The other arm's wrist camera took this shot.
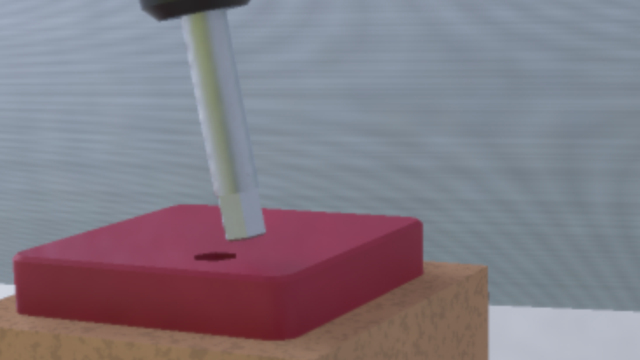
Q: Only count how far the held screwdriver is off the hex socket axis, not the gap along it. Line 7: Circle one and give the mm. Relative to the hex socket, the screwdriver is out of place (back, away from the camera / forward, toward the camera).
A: Forward, toward the camera, 5.5 mm

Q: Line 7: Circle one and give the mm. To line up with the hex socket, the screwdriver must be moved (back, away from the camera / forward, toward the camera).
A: Back, away from the camera, 5.5 mm

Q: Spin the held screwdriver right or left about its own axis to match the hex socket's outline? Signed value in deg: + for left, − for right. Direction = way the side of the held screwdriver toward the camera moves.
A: 5

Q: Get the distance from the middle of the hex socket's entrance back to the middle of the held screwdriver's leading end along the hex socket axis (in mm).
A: 4.9

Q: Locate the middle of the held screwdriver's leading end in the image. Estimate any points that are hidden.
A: x=246, y=237

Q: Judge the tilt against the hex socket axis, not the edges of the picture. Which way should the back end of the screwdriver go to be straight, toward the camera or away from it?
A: Toward the camera, by 4°.

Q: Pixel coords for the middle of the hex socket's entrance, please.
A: x=215, y=256

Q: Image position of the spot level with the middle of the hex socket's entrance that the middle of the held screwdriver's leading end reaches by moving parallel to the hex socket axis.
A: x=247, y=260

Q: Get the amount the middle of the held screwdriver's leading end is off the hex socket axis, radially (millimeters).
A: 8.7
